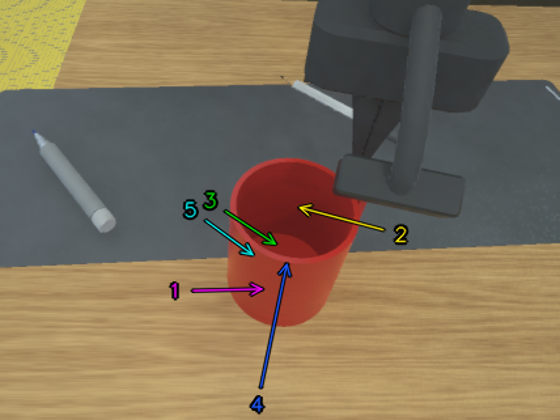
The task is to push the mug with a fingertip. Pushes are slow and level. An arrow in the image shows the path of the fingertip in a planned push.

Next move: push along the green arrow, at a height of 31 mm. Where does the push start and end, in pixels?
From [225, 211] to [275, 243]

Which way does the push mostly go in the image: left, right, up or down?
right

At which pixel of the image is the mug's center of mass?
[291, 246]

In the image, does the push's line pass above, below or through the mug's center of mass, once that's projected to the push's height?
Through it

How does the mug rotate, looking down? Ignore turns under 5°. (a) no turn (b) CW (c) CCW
a
